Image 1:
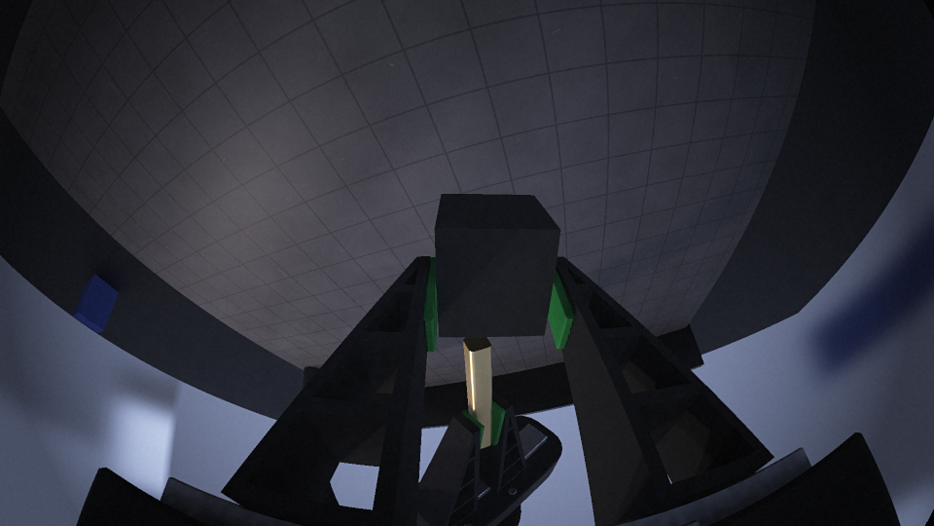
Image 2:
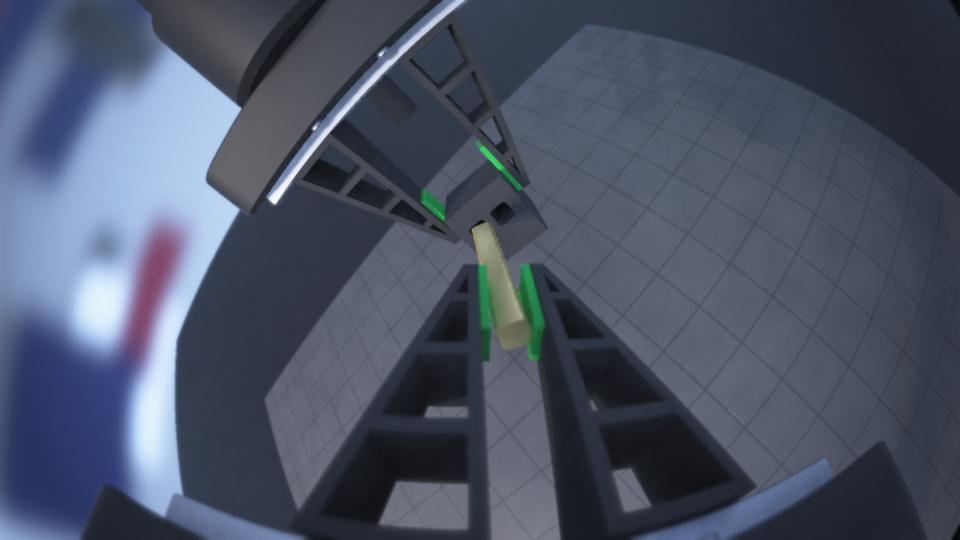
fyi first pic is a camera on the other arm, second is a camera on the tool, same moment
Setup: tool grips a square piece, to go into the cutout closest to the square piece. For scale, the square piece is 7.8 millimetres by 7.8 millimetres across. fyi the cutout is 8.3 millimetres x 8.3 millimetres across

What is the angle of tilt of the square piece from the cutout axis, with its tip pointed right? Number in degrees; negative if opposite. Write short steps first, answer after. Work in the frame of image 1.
Tip at (477, 342)
30 mm back along its center line: (479, 400)
If it were straight, that would be at (474, 400)
The difference has a component of 5.1 px right
At about 2.59 px/mm, that's 5.1 / 2.59 = 2.0 mm
Its rear end leans asin(2.0 / 30) = 4° that way, so its tip points left
=> -4
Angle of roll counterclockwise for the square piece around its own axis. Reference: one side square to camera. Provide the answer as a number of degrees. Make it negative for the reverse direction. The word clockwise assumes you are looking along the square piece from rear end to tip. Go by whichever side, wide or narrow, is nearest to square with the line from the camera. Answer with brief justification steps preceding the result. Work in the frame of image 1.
Across its tip, its midline runs from (466, 345) to (488, 339)
Square to the camera, that would run from (465, 342) to (488, 341)
So it's rolled about 20° clockwise
=> -20
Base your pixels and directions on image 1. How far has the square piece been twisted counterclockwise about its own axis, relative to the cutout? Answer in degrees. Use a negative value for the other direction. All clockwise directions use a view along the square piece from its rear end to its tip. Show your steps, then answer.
Across its tip, its midline runs from (466, 345) to (488, 339)
Matched to the cutout, that would run from (465, 343) to (488, 341)
So it's rolled about 20° clockwise
=> -20
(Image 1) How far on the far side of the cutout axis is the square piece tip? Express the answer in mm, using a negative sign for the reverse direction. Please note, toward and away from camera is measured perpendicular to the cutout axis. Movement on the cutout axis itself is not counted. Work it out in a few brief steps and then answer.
Image 1: tip at (477, 342), cutout at (468, 312)
Image 2: tip at (484, 233), cutout at (481, 231)
Let g be the gap along the axis, d the offset away from image 1's camera, and s the offset to the right in image 1
s ≈ 3.1 mm
In image 1 it looks 10.0 mm out along the axis: 0.82 g - 0.58 d + 0.01 s = 10.0
In image 2 it looks 0.9 mm out along the axis: 0.44 g + 0.73 d - 0.53 s = 0.9
Solving: g = 10.3 mm, d = -2.7 mm
=> -2.7
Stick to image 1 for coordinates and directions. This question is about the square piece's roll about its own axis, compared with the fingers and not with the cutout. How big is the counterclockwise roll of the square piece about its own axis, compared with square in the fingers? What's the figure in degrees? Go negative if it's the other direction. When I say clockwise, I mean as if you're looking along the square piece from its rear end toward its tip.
22
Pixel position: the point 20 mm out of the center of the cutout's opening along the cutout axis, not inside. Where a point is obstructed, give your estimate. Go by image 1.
(467, 358)
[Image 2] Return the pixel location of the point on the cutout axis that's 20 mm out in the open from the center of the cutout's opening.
(484, 254)
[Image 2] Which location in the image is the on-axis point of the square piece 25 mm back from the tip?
(493, 263)
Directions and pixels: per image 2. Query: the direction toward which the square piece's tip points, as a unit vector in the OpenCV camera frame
[-0.09, -0.49, 0.87]
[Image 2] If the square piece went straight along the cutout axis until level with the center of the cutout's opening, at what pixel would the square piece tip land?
(482, 222)
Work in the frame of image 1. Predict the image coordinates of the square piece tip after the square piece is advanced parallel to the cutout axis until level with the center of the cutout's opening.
(478, 317)
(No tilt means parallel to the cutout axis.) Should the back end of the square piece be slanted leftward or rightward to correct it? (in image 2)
It should be slanted leftward.
